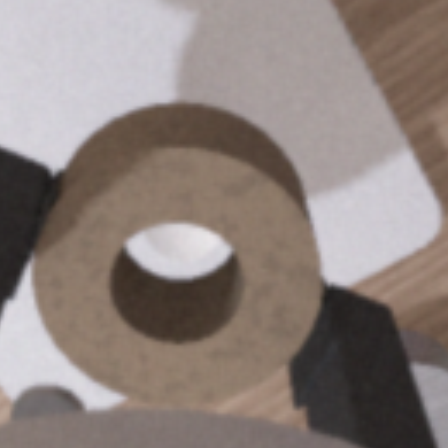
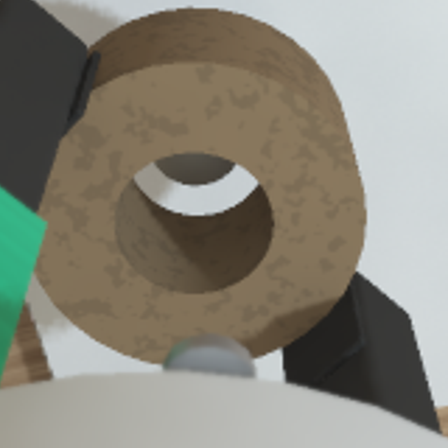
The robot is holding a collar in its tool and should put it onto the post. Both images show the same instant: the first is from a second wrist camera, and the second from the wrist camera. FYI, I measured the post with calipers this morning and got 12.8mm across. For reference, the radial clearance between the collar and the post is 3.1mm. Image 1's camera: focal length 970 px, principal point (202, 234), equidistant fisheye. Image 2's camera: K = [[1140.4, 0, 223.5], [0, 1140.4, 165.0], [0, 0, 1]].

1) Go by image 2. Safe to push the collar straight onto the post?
Yes. It's lined up and straight, so guide it straight on.

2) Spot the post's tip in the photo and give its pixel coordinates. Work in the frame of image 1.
(183, 224)

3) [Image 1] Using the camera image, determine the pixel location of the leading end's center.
(179, 224)

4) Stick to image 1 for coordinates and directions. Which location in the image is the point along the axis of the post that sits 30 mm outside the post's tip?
(179, 318)

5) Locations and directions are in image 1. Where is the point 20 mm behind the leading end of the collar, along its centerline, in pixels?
(176, 283)

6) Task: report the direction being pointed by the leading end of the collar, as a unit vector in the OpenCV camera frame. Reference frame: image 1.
[0.00, -0.42, 0.91]

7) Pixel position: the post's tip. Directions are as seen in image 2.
(195, 143)

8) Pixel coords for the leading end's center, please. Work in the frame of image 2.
(197, 153)

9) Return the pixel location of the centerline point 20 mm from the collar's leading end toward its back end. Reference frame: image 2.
(194, 222)

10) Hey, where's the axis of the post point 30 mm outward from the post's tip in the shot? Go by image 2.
(189, 251)

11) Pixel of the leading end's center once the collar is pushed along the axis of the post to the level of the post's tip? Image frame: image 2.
(197, 148)

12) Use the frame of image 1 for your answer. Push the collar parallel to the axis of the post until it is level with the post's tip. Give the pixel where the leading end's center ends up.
(180, 221)

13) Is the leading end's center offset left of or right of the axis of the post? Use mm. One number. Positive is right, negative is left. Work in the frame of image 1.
-0.5
